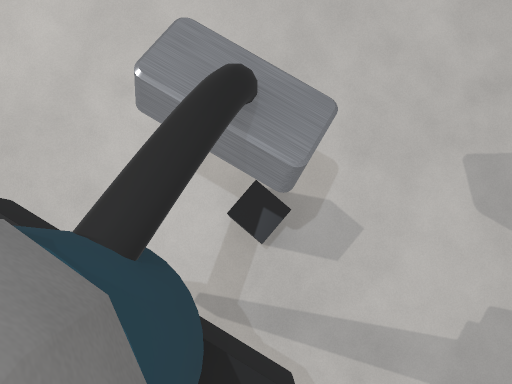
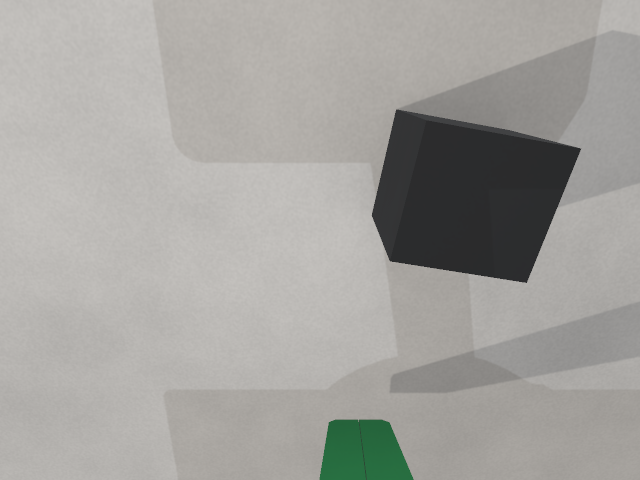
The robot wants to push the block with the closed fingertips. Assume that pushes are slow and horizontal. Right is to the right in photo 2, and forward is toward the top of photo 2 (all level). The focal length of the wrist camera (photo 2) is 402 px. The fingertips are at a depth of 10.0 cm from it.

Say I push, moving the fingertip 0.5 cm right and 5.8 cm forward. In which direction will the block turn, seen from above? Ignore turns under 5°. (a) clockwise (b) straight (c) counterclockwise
a

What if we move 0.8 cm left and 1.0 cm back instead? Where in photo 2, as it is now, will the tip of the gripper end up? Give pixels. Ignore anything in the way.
(325, 456)

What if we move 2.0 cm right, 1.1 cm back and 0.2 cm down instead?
(433, 452)

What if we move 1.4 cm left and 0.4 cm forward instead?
(302, 413)
